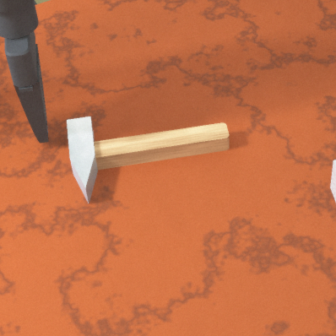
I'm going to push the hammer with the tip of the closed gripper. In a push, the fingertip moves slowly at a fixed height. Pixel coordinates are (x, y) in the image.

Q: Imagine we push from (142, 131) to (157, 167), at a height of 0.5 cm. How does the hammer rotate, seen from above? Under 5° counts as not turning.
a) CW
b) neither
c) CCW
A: a
